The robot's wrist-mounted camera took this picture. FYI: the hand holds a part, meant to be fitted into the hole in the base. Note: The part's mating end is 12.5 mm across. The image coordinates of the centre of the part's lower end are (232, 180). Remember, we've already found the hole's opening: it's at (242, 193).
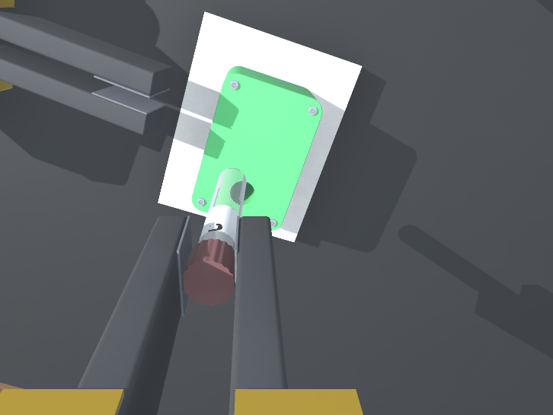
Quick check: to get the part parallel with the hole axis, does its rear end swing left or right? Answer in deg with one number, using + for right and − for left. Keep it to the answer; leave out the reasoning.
+3
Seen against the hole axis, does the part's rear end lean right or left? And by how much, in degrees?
left, 3 degrees
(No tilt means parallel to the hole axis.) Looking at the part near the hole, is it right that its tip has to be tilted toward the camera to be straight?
No
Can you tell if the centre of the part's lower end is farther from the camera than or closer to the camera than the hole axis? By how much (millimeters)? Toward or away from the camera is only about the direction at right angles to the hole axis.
closer, 18.2 mm
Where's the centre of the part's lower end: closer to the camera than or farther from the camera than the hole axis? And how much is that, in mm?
closer, 18.2 mm
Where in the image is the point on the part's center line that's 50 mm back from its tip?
(221, 228)
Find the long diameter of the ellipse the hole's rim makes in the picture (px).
25 px
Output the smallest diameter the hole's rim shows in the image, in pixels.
23 px
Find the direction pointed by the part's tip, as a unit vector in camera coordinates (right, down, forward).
[0.05, -0.48, 0.88]
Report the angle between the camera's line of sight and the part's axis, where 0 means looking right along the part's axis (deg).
21 degrees
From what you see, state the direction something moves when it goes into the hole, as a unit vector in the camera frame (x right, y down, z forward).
[0.00, -0.43, 0.90]
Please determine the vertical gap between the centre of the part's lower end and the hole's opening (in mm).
38.8 mm
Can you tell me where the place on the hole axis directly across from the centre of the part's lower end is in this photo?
(241, 219)
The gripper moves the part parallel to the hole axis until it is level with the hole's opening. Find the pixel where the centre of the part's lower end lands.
(235, 158)
